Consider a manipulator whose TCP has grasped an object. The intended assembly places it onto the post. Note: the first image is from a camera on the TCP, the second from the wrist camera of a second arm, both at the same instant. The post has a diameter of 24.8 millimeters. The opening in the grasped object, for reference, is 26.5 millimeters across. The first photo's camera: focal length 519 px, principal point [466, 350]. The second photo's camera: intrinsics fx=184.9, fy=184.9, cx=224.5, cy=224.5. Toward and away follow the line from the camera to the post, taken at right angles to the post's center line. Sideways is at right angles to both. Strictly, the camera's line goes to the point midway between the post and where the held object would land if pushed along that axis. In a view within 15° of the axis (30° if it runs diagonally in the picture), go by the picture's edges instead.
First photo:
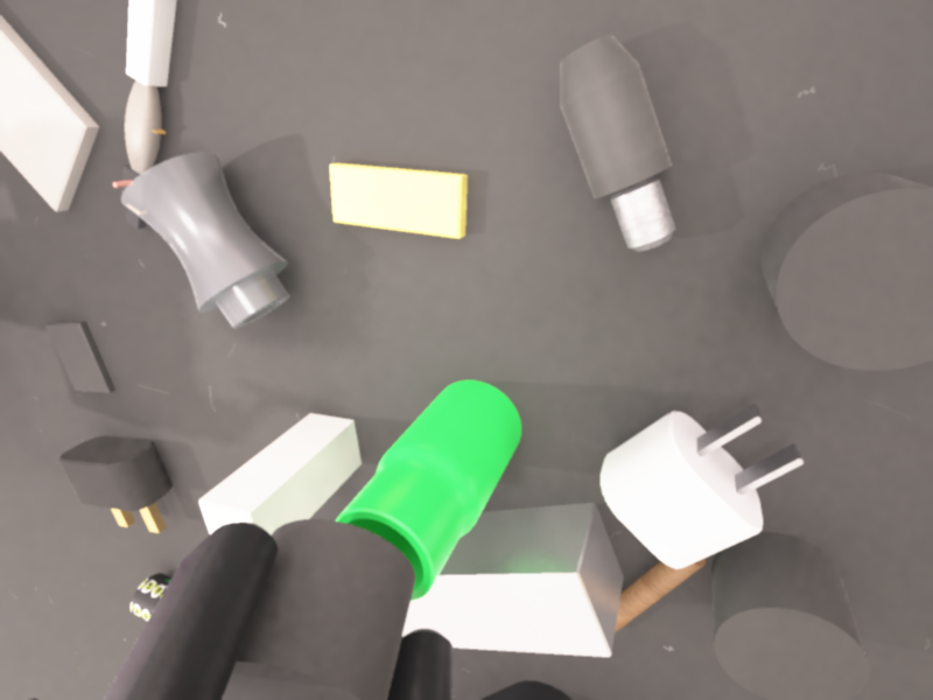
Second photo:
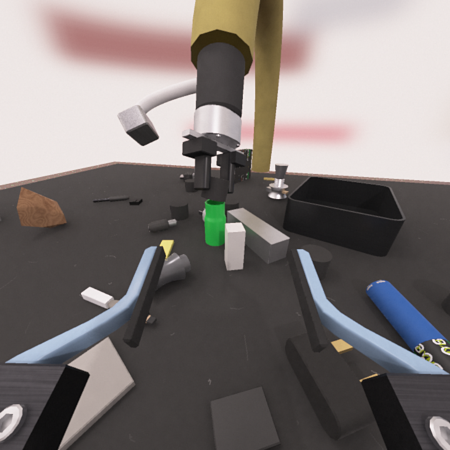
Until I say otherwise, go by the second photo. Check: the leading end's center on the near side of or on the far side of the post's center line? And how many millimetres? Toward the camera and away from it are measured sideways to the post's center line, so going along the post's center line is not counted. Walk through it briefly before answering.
The second photo: leading end at [213, 198], post at [214, 201]
The first photo: leading end at [342, 563], post at [380, 557]
Let g be the gap along the axis, d the offset away from the second photo's camera, and s the offset to the right in the second photo
s ≈ -2.2 mm
In the second photo it looks 3.7 mm out along the axis: 0.93 g + 0.36 d = 3.7
In the first photo it looks -5.6 mm across the axis (right is positive): 0.88 d + 0.47 s = -5.6
Solving: g = 6.0 mm, d = -5.2 mm
=> near side, 5.2 mm

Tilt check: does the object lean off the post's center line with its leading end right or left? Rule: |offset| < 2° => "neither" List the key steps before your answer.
Leading end at [213, 198]
20 mm back along its center line: [216, 182]
If it were straight, that would be at [212, 182]
The difference has a component of 3.9 px right
At about 0.85 px/mm, that's 3.9 / 0.85 = 4.6 mm
Its back end leans asin(4.6 / 20) = 13° that way, so its leading end points left
=> left

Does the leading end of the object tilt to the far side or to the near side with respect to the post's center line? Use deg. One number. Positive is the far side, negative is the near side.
-13

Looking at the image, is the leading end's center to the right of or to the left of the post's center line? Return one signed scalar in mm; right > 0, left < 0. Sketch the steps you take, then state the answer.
Leading end at [213, 198], post at [214, 201]
Gap along the axis ≈ 6.0 mm
Pushed straight on, it lands at [213, 203]
Its miss has a component of 1.8 px left
Scale that way ≈ 0.81 px/mm
Offset = 1.8 / 0.81 = 2.2 mm
=> -2.2

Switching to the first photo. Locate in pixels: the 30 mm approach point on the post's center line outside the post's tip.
[285, 690]

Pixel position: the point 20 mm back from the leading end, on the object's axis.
[303, 669]

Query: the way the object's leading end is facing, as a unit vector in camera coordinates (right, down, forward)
[0.16, -0.61, 0.78]

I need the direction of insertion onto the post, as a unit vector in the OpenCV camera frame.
[0.37, -0.38, 0.84]

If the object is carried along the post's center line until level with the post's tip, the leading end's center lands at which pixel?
[358, 542]

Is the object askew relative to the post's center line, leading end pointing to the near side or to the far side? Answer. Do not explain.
near side

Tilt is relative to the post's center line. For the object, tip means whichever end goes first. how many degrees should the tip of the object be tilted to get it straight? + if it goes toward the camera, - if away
-5°
